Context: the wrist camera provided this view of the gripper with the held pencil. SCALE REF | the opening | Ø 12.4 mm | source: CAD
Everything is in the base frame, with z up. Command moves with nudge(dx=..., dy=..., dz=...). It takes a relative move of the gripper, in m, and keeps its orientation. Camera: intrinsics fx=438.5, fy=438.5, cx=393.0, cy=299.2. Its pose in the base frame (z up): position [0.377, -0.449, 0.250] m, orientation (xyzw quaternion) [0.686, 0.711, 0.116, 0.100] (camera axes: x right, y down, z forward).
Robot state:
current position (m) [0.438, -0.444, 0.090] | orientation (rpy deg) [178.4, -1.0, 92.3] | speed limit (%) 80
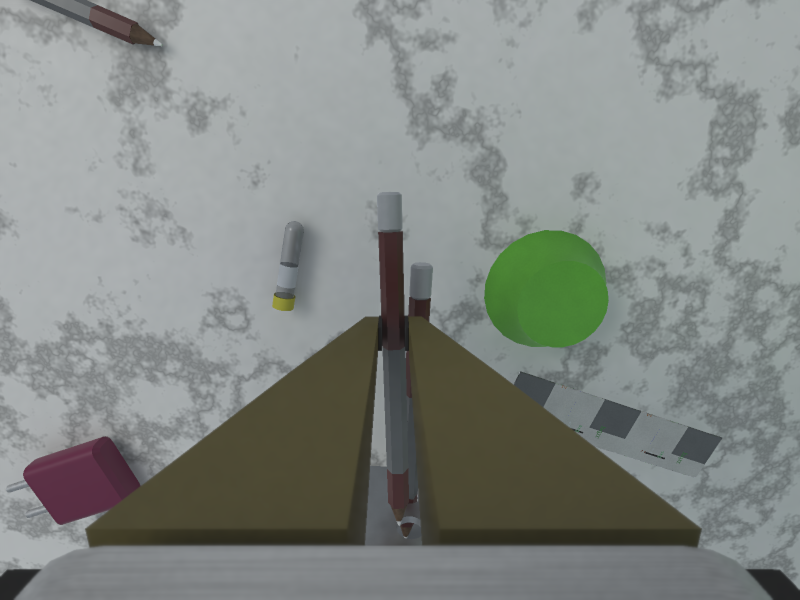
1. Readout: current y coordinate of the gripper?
-0.444 m
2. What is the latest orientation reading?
[178.4, -1.0, 92.3]
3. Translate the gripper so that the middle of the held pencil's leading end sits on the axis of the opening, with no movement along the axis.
nudge(dx=0.000, dy=0.005, dz=0.000)
